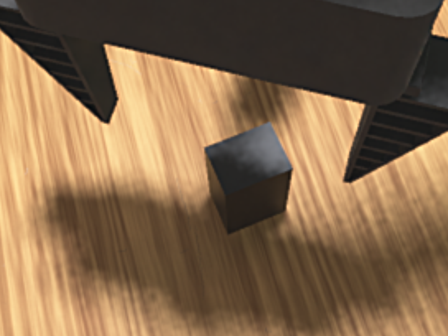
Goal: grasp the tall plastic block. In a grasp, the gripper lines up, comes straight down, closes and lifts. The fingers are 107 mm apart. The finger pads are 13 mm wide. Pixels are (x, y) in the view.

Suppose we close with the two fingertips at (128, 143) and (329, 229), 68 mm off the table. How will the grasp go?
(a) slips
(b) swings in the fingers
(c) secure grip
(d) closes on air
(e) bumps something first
d
